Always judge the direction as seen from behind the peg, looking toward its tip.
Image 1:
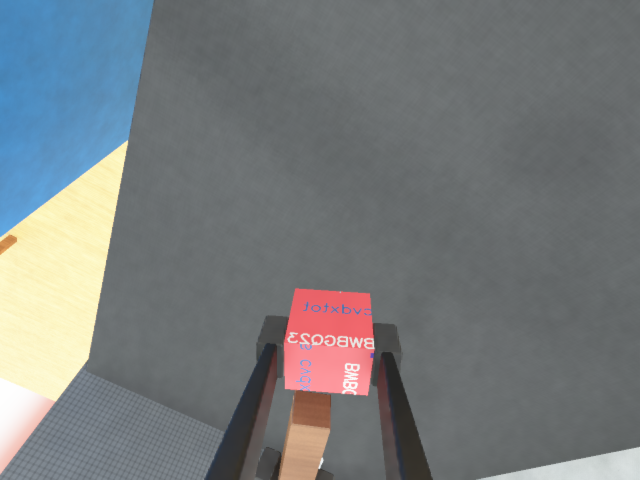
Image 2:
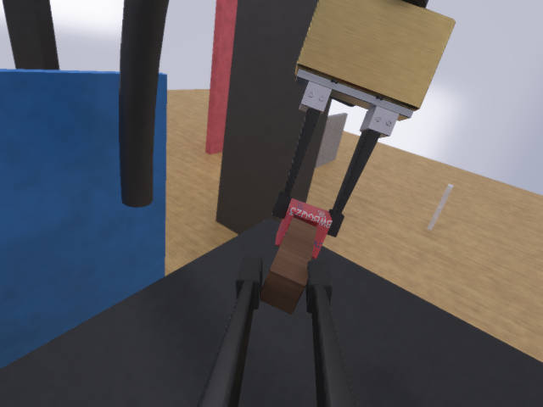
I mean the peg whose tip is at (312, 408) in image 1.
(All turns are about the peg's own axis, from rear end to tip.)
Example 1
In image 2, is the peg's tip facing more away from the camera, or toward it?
Away
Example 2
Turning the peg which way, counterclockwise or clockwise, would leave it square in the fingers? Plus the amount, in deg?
19° counterclockwise
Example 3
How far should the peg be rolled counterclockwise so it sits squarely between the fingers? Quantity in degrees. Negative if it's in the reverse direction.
+19
